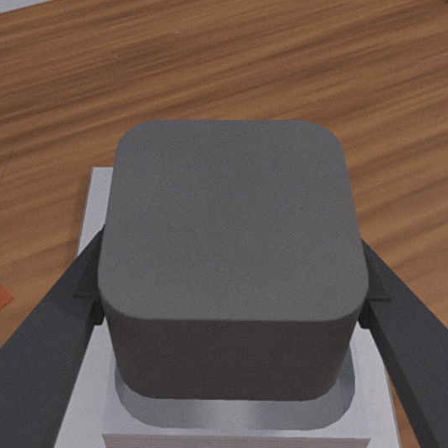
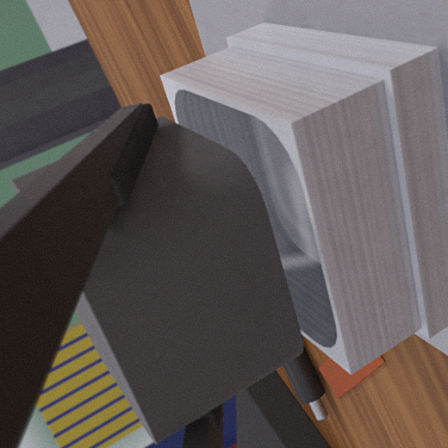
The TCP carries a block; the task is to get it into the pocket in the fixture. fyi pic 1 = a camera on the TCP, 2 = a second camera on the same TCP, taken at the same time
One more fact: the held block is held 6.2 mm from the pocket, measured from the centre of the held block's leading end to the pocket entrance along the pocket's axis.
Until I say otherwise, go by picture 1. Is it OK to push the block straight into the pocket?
Yes. It's lined up and straight, so guide it straight in.
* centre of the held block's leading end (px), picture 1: (227, 295)
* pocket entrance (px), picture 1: (232, 312)
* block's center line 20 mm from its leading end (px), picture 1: (228, 249)
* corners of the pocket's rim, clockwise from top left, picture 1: (131, 220), (330, 221), (363, 431), (108, 427)
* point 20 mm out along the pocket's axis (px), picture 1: (234, 268)
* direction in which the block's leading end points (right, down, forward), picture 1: [0.02, 0.71, 0.70]
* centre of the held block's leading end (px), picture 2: (226, 233)
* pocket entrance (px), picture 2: (250, 217)
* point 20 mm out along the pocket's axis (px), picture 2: (173, 257)
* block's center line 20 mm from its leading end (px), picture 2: (148, 273)
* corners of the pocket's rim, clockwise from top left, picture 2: (164, 81), (288, 129), (346, 367), (227, 269)
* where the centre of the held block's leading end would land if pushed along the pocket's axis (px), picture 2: (249, 221)
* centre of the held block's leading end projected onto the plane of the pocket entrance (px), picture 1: (226, 308)
